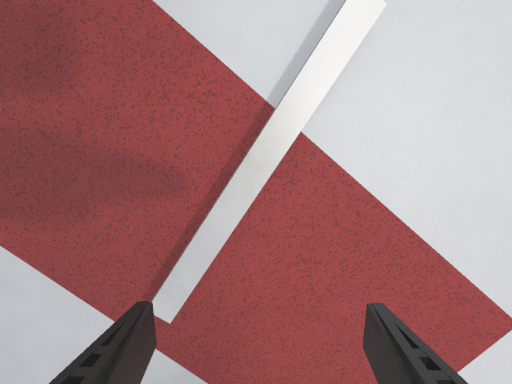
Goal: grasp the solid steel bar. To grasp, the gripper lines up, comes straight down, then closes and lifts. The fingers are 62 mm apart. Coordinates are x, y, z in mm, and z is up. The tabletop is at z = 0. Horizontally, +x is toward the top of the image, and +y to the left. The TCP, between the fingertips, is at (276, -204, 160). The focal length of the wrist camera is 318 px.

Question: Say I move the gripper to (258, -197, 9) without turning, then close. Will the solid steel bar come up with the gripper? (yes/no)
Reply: no

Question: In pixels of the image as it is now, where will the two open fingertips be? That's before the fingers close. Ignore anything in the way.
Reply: (211, 213) and (291, 213)
